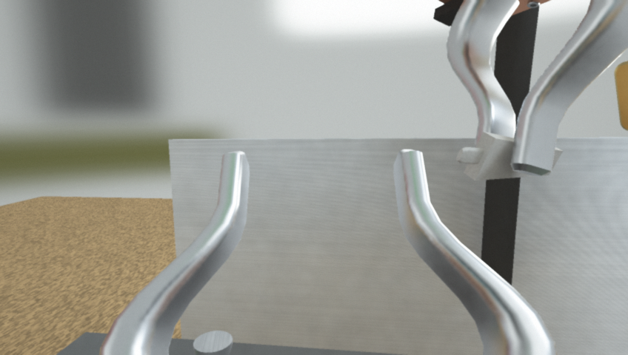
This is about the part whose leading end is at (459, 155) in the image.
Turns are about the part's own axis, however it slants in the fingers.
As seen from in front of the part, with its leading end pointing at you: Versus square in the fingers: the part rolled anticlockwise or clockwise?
clockwise
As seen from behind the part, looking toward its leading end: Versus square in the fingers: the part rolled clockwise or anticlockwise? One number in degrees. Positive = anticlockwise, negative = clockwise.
27
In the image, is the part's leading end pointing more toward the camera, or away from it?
toward
